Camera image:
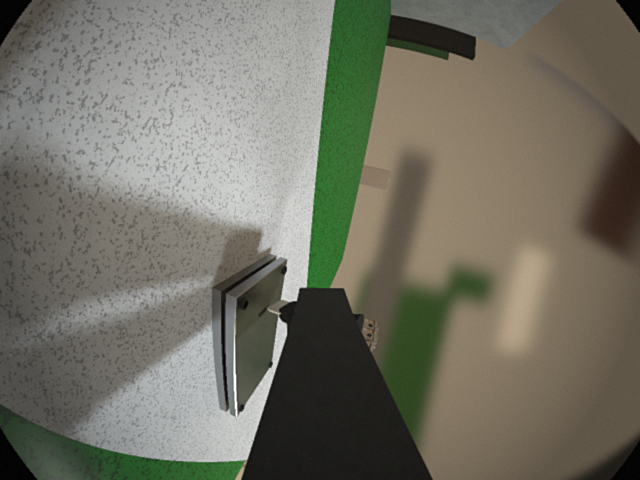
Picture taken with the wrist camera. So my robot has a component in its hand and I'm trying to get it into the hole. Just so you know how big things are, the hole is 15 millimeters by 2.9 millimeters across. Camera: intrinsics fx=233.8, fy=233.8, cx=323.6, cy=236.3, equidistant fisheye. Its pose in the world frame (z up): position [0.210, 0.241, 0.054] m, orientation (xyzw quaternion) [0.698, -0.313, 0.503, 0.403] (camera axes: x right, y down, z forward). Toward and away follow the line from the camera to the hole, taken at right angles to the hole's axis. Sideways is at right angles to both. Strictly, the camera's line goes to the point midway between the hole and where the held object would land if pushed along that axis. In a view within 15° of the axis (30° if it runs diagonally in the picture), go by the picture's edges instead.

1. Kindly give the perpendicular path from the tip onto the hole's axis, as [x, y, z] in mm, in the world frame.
[-5.1, 4.4, 0.0]
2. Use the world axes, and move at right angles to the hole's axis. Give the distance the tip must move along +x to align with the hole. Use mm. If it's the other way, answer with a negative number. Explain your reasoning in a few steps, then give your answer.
Move down in the image ≈ 4.6 mm, along [-0.99, -0.10, 0.00]
Move farther from the camera ≈ -4.9 mm, along [0.10, -0.99, 0.00]
x: 4.6 × -0.99 + -4.9 × 0.1 = -5.0 mm
So: -5.0
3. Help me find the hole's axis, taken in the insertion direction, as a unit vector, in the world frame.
[0.00, 0.00, -1.00]
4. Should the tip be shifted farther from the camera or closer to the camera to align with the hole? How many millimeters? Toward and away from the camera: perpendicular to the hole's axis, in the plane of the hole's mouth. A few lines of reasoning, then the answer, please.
Tip at (274, 305), hole at (263, 310)
Gap along the axis ≈ 3.1 mm
Pushed straight in, it lands at (269, 304)
Its miss has a component of 2.7 px farther from the camera
Scale that way ≈ 0.56 px/mm
Offset = 2.7 / 0.56 = 4.8 mm
So: 4.8 mm closer
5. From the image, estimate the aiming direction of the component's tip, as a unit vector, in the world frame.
[0.02, -0.31, -0.95]
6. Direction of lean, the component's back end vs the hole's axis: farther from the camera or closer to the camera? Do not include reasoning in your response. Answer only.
Closer
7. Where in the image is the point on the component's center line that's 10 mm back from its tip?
(288, 310)
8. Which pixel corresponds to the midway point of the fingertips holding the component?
(321, 314)
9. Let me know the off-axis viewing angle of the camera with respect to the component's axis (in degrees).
55
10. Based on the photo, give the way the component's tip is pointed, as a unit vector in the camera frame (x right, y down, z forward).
[-0.89, -0.10, 0.44]
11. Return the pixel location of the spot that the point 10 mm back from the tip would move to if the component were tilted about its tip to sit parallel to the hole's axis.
(290, 311)
